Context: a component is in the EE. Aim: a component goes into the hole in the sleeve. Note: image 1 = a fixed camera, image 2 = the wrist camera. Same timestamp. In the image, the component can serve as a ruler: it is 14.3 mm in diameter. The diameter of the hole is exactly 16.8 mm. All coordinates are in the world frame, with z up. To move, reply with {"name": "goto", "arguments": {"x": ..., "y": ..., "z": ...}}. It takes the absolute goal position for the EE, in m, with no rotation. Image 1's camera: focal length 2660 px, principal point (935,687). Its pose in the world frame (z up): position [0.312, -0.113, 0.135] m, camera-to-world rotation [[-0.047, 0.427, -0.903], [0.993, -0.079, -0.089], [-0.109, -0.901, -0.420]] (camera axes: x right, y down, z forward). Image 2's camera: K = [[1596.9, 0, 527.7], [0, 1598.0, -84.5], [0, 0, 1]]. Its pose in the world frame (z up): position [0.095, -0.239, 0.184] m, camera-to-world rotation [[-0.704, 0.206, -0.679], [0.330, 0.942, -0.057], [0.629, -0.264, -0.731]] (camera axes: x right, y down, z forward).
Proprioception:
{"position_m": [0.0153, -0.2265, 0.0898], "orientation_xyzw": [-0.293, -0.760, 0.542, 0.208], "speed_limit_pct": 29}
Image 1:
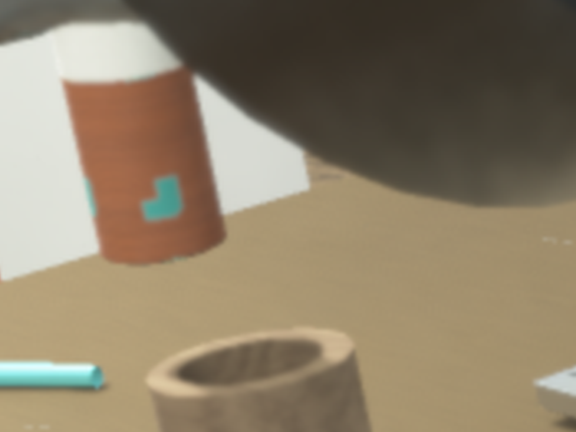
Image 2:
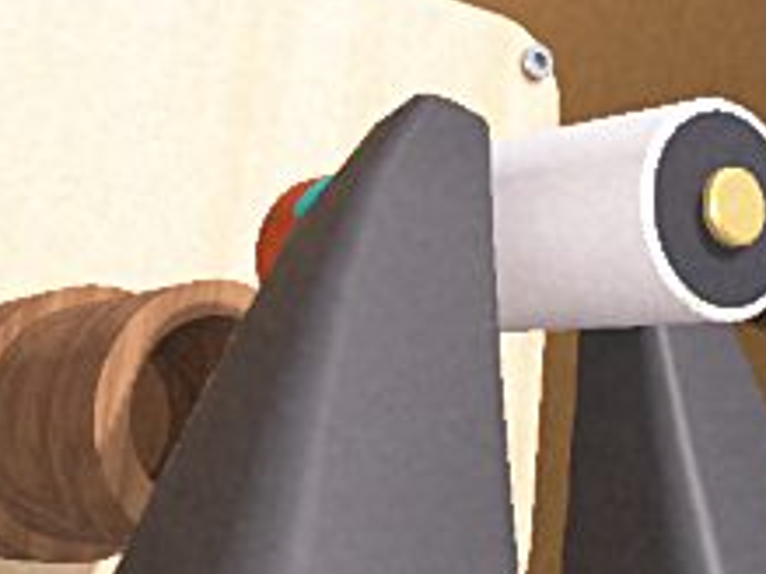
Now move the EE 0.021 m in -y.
{"name": "goto", "arguments": {"x": 0.0153, "y": -0.2475, "z": 0.0898}}
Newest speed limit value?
29%
